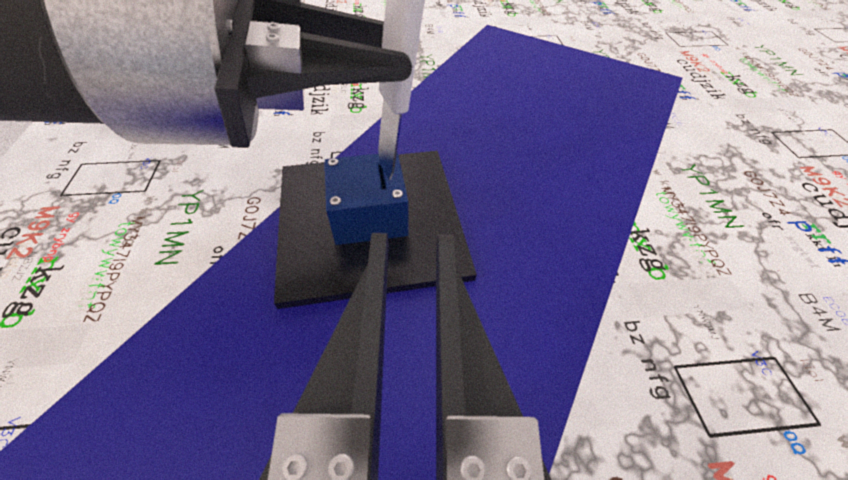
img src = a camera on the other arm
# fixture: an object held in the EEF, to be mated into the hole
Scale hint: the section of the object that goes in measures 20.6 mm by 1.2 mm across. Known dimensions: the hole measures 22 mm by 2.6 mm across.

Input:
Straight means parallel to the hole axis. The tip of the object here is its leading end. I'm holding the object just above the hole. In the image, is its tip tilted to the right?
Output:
No
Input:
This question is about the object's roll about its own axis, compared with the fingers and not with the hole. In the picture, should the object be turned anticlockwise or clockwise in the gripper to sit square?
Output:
clockwise
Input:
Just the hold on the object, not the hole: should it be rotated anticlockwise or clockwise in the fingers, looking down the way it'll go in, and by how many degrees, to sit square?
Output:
Clockwise, 14°
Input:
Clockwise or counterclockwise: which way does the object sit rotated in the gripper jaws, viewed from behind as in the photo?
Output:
Counterclockwise
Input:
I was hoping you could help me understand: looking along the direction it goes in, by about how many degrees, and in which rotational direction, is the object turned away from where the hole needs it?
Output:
14° counterclockwise
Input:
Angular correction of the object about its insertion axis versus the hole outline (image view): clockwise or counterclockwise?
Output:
clockwise
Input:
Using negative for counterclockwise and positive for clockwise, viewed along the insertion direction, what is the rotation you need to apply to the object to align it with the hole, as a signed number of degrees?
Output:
+14°
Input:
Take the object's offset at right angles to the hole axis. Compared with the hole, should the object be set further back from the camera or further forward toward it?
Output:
Further back
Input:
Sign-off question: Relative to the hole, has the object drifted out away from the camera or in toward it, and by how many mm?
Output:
In toward the camera, 7 mm
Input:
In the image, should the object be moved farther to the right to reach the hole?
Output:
No
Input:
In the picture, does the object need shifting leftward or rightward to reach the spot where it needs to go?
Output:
It needs shifting leftward.
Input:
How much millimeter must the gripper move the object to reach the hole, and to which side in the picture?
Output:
2 mm to the left
